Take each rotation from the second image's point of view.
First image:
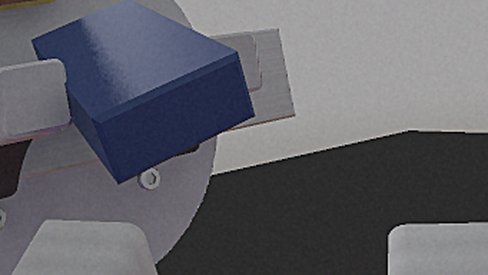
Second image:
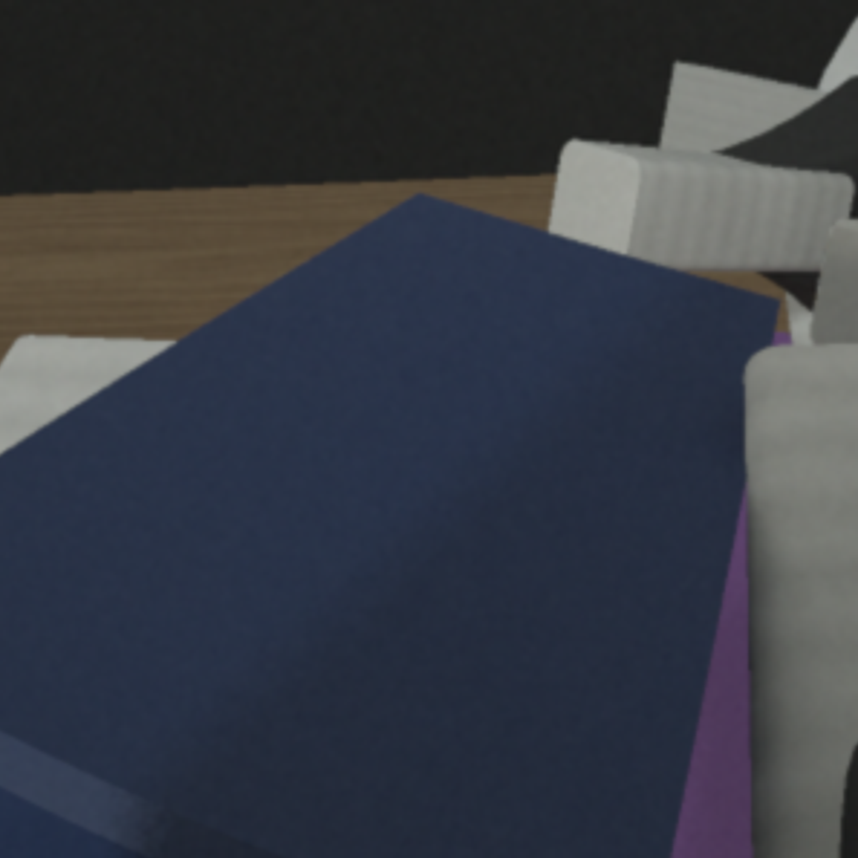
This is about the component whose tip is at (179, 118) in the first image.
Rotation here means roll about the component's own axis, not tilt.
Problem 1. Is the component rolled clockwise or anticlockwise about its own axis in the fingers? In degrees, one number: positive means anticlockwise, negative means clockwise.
-16

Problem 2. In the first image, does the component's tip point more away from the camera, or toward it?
Toward

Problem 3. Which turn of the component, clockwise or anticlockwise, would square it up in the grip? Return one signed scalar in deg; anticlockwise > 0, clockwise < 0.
16
